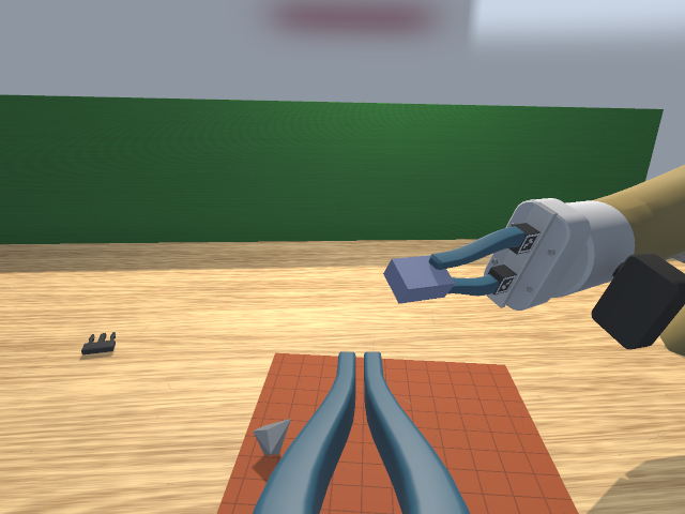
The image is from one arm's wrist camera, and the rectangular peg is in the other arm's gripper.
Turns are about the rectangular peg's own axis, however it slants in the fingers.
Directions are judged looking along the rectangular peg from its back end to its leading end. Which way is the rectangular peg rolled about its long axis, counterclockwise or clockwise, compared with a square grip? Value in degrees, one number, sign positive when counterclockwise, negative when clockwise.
13
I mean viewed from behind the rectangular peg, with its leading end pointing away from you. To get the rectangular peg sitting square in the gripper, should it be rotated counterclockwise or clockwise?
clockwise
